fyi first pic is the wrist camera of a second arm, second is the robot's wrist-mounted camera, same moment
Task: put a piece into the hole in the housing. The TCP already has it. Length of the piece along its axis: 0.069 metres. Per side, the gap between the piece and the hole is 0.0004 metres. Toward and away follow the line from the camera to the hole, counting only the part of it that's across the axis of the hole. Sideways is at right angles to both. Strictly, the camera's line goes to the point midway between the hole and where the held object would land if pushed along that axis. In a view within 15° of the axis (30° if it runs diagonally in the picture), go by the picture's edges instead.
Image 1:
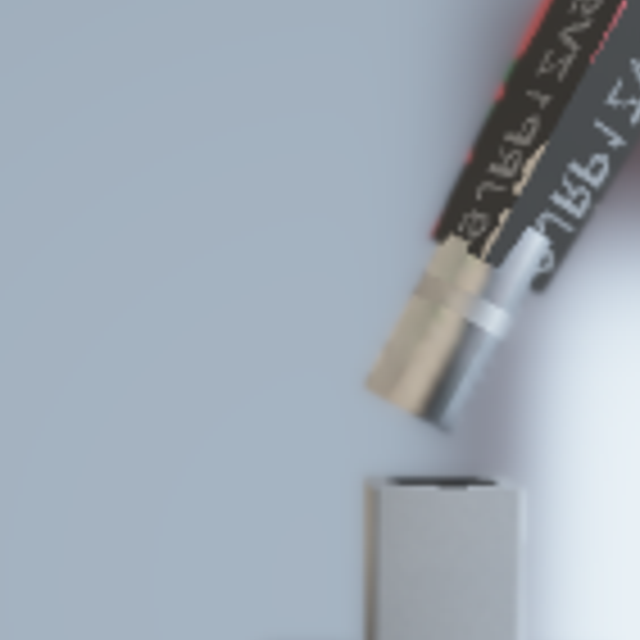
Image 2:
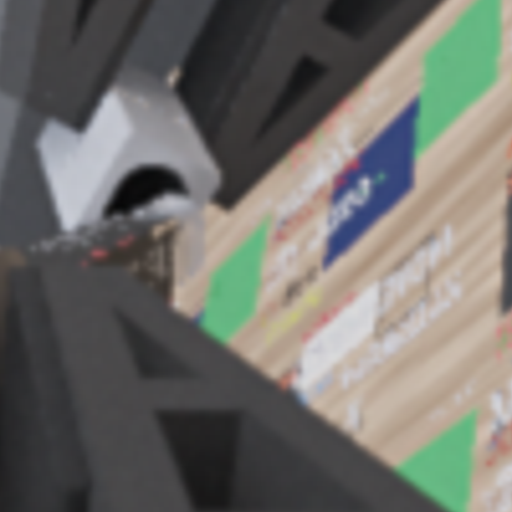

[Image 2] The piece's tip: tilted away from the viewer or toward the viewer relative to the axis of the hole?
Away
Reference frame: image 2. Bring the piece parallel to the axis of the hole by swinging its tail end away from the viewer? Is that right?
Yes
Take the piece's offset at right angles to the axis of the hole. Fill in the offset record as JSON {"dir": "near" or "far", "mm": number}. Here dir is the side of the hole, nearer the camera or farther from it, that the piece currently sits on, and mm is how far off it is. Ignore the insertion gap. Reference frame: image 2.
{"dir": "far", "mm": 1.6}
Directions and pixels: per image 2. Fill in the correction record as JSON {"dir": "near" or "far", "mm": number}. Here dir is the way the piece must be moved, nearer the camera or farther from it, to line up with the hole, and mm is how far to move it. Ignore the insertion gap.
{"dir": "near", "mm": 1.6}
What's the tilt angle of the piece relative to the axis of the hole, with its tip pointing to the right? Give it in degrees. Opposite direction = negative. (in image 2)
17
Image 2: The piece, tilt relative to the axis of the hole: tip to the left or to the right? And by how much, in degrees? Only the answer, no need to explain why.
Right, 17°
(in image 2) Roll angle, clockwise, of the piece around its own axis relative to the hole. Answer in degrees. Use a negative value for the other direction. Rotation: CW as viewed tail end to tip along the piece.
-31
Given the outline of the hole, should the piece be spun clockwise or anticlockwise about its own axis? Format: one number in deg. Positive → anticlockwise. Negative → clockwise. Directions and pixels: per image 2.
-31
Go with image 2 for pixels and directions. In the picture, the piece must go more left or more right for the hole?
More left
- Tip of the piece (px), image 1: [405, 412]
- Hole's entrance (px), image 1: [441, 481]
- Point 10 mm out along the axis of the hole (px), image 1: [443, 313]
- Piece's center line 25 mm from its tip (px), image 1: [603, 48]
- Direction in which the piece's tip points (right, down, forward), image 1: [-0.48, 0.88, 0.09]
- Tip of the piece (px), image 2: [176, 238]
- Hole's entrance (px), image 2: [144, 209]
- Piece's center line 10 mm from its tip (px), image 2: [143, 259]
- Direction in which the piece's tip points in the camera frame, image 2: [0.43, -0.12, 0.90]
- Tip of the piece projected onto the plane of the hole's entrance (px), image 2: [168, 219]
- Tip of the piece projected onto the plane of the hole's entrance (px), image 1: [404, 481]
